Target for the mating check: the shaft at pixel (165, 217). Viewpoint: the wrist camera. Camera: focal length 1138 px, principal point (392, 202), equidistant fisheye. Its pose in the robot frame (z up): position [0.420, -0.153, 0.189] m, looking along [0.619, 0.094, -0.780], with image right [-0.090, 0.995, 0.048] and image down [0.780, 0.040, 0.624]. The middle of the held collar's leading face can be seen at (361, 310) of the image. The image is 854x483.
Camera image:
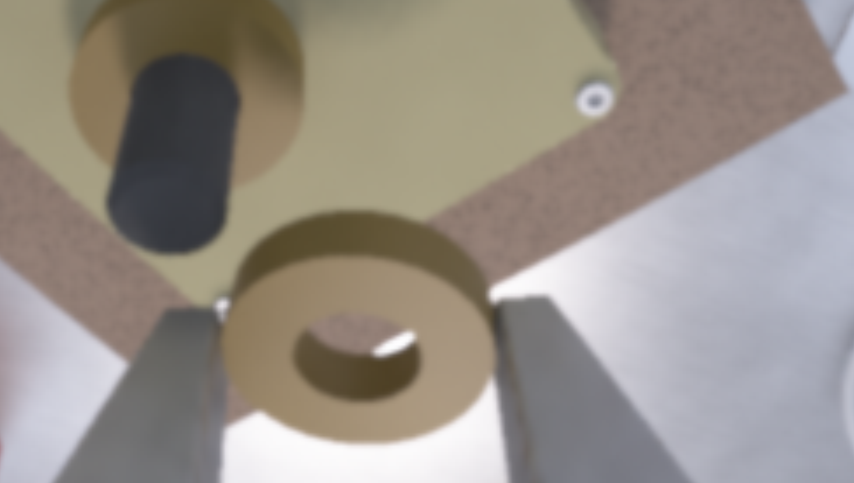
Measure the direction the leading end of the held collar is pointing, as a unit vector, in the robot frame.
[-0.01, 0.09, -1.00]
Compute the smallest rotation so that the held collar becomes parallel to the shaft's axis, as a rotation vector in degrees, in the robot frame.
[-5, 0, 0]
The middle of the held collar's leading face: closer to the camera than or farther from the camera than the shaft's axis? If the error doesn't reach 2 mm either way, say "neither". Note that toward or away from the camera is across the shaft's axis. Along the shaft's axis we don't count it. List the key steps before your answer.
Leading end at (361, 310), shaft at (165, 217)
Gap along the axis ≈ 3.4 mm
Pushed straight on, it lands at (360, 293)
Its miss has a component of 65.0 px farther from the camera
Scale that way ≈ 5.67 px/mm
Offset = 65.0 / 5.67 = 11.5 mm
Answer: Farther
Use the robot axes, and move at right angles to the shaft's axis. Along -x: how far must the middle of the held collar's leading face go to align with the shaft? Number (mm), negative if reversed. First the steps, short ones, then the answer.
Move right ≈ -26.5 mm, along [0.02, 1.00, 0.00]
Move farther from the camera ≈ -11.5 mm, along [1.00, -0.02, 0.00]
x: -26.5 × 0.02 + -11.5 × 1.0 = -12.0 mm
Answer: 12.0
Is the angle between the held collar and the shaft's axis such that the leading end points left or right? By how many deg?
5 degrees right
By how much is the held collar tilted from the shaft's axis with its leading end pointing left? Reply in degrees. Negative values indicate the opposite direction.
-5
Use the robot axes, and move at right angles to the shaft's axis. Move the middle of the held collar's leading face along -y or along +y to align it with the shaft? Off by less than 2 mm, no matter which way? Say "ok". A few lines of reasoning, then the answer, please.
Move right ≈ -26.5 mm, along [0.02, 1.00, 0.00]
Move farther from the camera ≈ -11.5 mm, along [1.00, -0.02, 0.00]
y: -26.5 × 1.0 + -11.5 × -0.02 = -26.3 mm
Answer: -y
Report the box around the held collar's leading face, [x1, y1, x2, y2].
[231, 208, 492, 397]
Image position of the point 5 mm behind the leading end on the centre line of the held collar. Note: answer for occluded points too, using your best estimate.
(359, 337)
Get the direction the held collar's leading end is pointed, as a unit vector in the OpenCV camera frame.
[0.04, -0.62, 0.78]
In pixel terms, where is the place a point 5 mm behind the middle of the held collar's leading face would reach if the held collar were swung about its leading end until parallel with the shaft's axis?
(362, 337)
